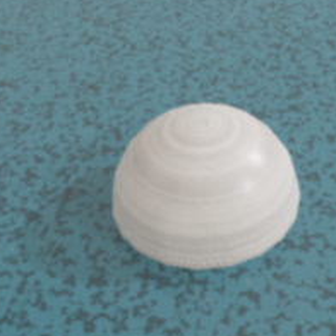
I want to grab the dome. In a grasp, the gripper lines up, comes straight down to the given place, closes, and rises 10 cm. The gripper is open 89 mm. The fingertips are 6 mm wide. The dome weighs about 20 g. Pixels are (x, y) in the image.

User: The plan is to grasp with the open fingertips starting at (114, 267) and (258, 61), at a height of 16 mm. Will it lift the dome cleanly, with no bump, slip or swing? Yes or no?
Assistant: No
